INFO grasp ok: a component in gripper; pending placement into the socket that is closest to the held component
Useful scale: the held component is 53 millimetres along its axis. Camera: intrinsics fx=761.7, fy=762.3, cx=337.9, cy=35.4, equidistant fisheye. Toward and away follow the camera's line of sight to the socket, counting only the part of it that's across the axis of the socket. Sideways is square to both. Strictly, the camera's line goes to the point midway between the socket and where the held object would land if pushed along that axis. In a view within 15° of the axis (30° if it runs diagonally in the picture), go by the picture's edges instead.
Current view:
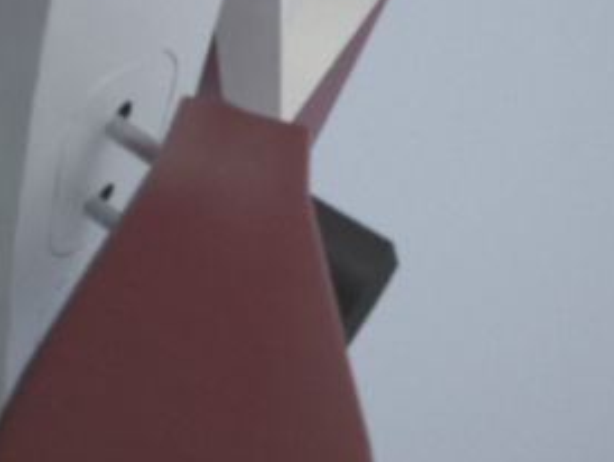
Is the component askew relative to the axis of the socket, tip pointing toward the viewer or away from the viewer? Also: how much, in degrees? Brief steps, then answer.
If it were straight, the component would be seen about 65° from end-on
It's seen about 68° from end-on
Its back end leans 68 - 65 = 3° away from the viewer, so its tip points toward the viewer
Answer: toward, 3°

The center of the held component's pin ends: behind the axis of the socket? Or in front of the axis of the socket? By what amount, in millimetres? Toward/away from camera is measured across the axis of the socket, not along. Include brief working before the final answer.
Tip at [99, 165], socket at [113, 156]
Gap along the axis ≈ 0.8 mm
Pushed straight in, it lands at [95, 163]
Its miss has a component of 11.0 px toward the viewer
Scale that way ≈ 2.33 px/mm
Offset = 11.0 / 2.33 = 4.7 mm
Answer: in front, 4.7 mm

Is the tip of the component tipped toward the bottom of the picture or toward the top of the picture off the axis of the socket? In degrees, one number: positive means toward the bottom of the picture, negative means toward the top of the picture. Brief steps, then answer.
Tip at [99, 165]
50 mm back along its center line: [342, 322]
If it were straight, that would be at [345, 316]
The difference has a component of 7.1 px toward the bottom of the picture
At about 6.09 px/mm, that's 7.1 / 6.09 = 1.2 mm
Its back end leans asin(1.2 / 50) = 1° that way, so its tip points toward the top of the picture
Answer: -1
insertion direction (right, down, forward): [-0.86, -0.44, 0.25]
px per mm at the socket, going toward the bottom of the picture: 5.4
